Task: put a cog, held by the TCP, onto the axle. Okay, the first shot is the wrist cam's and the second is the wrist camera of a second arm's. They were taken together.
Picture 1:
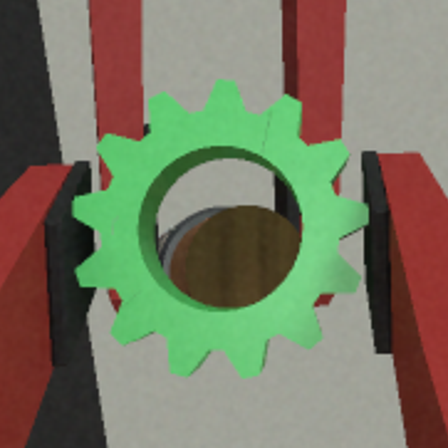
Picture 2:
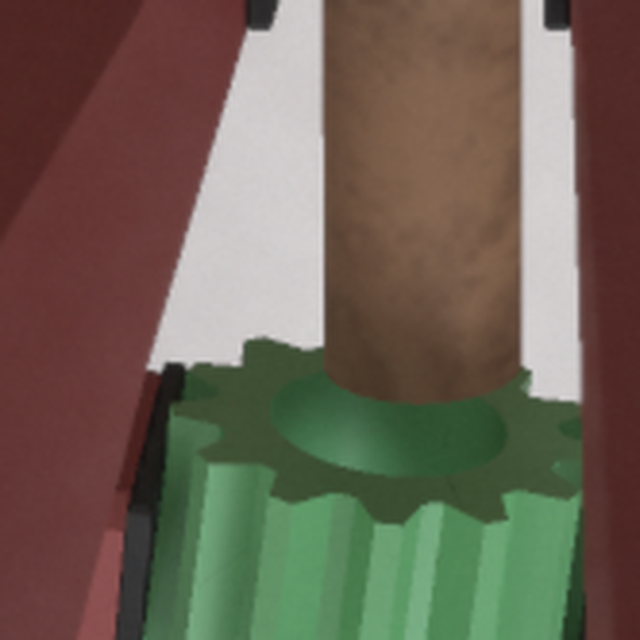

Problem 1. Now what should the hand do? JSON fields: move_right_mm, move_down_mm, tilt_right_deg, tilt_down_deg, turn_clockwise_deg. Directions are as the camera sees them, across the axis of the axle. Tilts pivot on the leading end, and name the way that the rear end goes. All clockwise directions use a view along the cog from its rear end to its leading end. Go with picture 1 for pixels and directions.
{"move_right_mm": 2.2, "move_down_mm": 3.4, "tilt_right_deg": 8, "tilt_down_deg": -1, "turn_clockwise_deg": 0}
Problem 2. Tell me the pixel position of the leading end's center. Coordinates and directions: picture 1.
[229, 232]
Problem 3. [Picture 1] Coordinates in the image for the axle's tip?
[247, 267]
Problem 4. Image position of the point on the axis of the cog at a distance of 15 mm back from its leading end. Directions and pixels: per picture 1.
[221, 228]
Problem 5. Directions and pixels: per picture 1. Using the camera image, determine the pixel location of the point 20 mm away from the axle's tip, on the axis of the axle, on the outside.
[269, 263]
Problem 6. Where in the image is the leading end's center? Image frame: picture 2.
[389, 420]
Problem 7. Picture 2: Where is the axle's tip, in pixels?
[423, 362]
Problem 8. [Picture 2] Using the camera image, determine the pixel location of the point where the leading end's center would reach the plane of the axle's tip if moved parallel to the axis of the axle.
[389, 384]
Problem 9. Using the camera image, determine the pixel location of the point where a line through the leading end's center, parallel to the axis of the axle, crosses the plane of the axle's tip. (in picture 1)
[227, 233]
